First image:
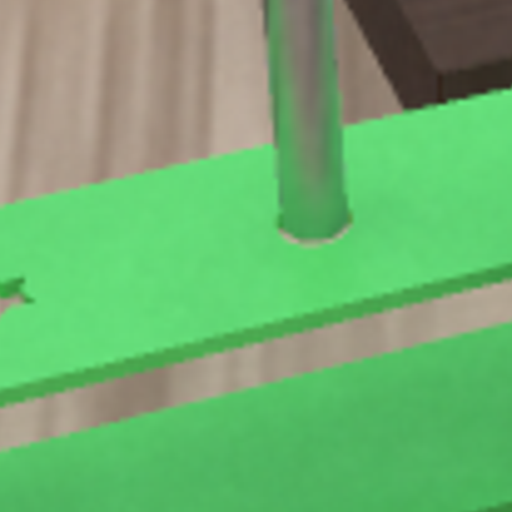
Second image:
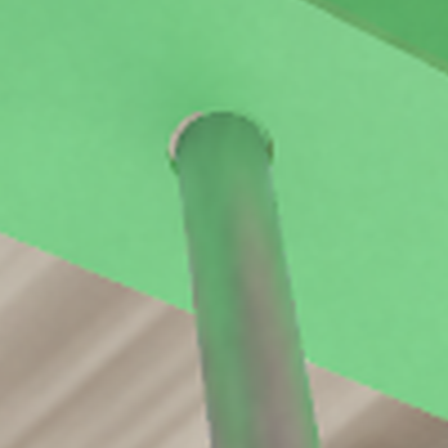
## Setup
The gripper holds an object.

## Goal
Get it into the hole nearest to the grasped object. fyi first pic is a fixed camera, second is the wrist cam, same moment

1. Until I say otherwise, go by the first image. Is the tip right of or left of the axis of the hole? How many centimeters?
0.01 cm right
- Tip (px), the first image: (314,220)
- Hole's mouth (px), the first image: (314,221)
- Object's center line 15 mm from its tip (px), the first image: (305,104)
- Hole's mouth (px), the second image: (220,152)
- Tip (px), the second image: (220,152)
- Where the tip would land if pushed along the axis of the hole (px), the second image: (220,151)
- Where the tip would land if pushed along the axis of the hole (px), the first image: (314,221)
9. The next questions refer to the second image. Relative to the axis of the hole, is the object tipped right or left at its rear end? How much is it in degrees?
0°
